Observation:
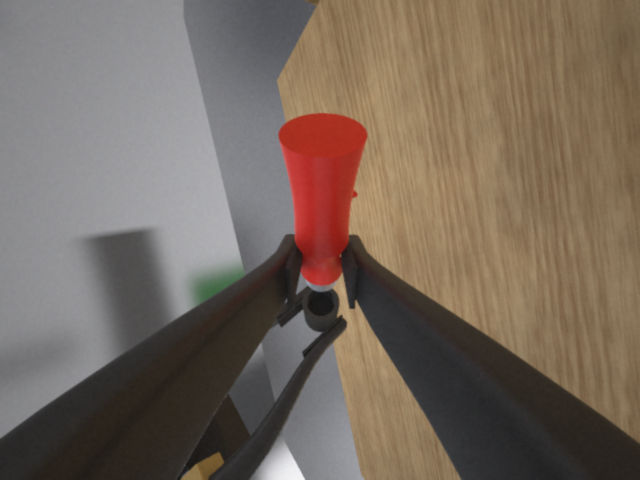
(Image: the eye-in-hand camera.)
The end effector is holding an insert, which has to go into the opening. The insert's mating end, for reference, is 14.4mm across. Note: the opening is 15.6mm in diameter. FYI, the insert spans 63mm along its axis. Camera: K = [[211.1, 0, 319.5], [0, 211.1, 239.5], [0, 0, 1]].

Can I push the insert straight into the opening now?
Yes. It's lined up and straight, so push it straight in.

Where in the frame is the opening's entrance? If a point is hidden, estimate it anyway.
[320, 301]

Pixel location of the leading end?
[321, 276]

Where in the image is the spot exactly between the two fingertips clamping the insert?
[321, 248]

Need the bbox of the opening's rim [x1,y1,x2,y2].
[306, 288, 334, 316]

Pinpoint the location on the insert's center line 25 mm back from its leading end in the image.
[321, 243]

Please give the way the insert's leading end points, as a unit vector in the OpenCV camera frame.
[0.00, 0.60, 0.80]

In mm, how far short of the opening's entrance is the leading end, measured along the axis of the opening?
29 mm

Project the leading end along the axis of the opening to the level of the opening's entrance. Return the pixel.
[321, 301]

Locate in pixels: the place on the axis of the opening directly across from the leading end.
[321, 277]

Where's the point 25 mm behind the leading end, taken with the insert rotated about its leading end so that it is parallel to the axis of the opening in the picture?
[321, 243]
